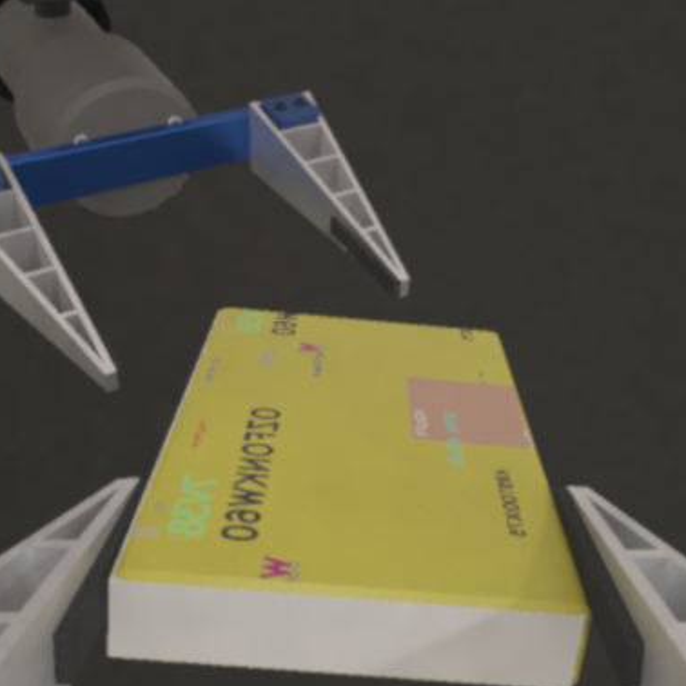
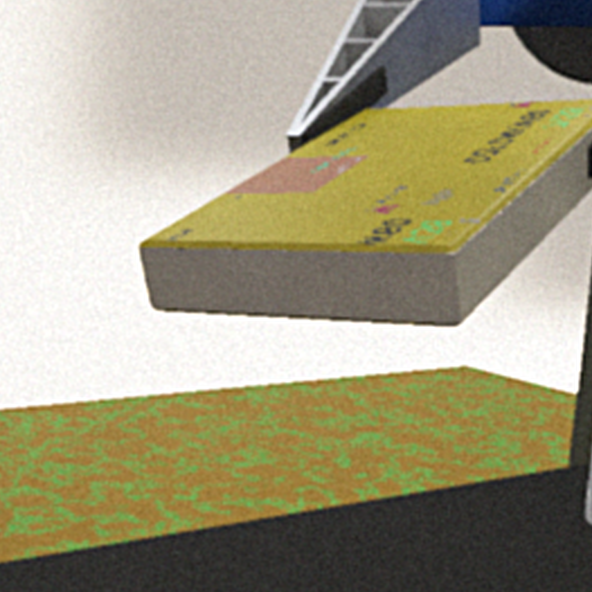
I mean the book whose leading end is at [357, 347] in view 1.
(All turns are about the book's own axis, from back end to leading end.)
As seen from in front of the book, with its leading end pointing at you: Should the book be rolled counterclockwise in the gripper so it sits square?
no
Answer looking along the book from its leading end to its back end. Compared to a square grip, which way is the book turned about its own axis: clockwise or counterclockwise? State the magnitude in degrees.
counterclockwise, 4.2°
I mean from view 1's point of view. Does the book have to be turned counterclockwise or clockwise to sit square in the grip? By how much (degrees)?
counterclockwise, 4.2°
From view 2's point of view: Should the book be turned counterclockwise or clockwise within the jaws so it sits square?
clockwise
